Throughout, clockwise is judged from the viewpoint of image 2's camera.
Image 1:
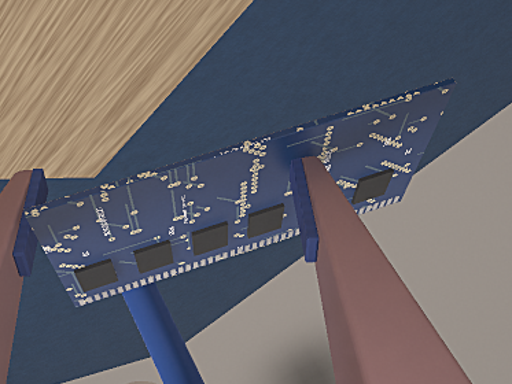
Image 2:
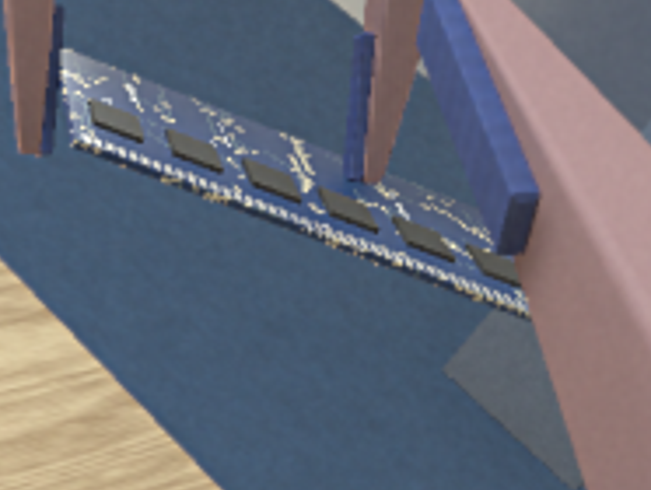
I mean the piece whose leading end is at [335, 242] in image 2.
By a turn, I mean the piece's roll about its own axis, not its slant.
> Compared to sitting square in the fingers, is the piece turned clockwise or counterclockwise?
Clockwise
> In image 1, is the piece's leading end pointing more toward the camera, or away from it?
Away
